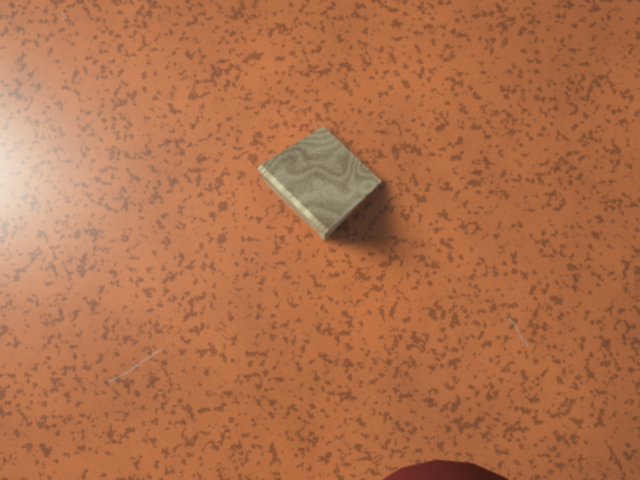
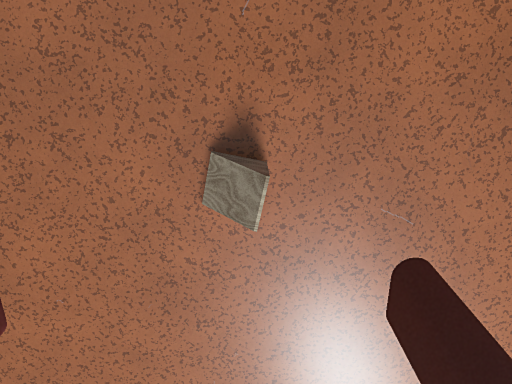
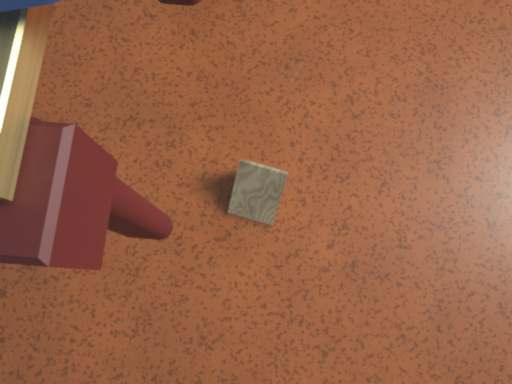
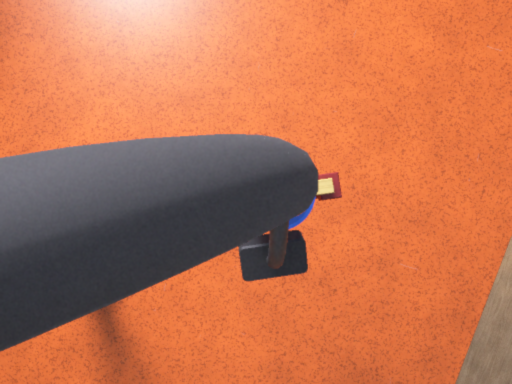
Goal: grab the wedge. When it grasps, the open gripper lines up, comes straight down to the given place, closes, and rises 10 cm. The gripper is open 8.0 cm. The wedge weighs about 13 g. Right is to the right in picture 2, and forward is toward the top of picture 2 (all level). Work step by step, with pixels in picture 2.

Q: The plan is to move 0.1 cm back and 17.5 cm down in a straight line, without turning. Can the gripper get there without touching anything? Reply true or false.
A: Path of the gripper's tip: (198, 292) to (228, 128)
Height above the table: 16.9 cm to -0.6 cm
After 16.9 cm, a finger hits the table at (300, 118).
Answer: false
